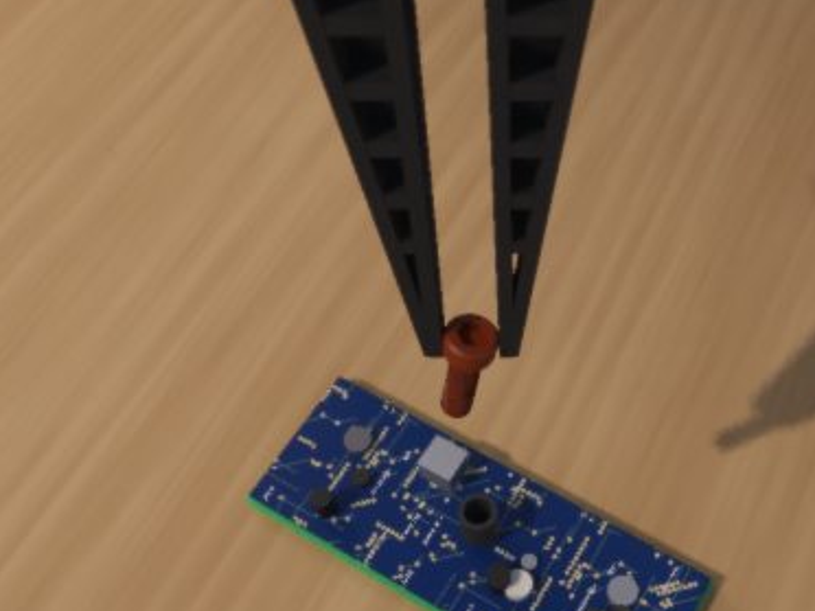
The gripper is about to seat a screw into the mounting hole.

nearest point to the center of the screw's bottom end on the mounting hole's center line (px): (459, 380)
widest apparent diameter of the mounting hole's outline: 29 px
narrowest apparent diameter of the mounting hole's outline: 27 px
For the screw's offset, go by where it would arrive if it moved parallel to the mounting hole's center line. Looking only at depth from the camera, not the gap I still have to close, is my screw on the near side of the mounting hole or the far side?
It's on the near side.
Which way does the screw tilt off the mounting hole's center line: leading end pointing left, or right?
left
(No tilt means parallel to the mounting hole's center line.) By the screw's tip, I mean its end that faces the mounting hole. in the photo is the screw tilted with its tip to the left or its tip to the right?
left
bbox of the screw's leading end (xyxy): [440, 392, 471, 418]
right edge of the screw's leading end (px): (471, 404)
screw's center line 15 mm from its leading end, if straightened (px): (450, 365)
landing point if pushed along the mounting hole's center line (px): (475, 531)
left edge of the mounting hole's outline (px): (463, 513)
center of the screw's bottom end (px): (456, 405)
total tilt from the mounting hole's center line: 11°
